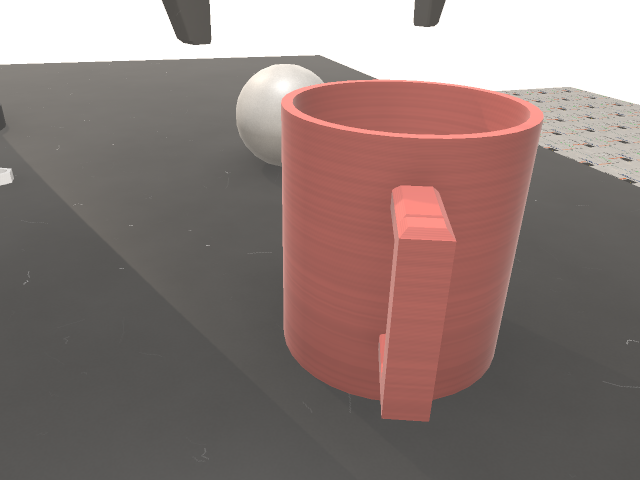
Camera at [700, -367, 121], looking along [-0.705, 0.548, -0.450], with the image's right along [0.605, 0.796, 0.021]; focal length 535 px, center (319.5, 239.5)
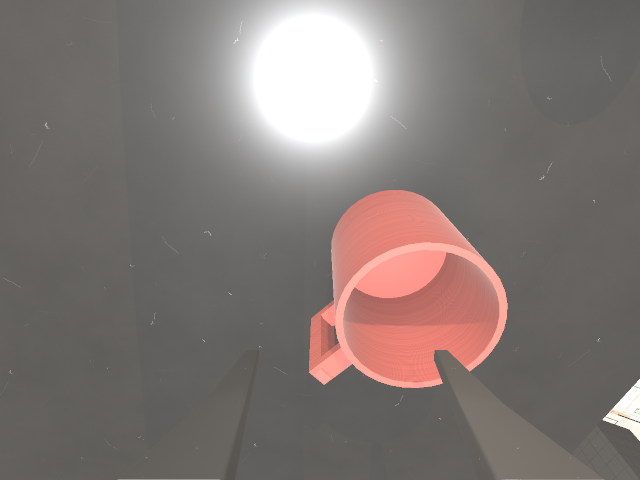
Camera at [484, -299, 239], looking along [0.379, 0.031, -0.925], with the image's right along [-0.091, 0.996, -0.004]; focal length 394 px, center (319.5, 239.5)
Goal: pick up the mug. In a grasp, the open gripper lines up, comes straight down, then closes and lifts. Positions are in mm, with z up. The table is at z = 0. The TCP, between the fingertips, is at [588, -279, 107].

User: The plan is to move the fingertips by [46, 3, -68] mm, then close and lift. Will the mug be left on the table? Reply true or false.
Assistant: true
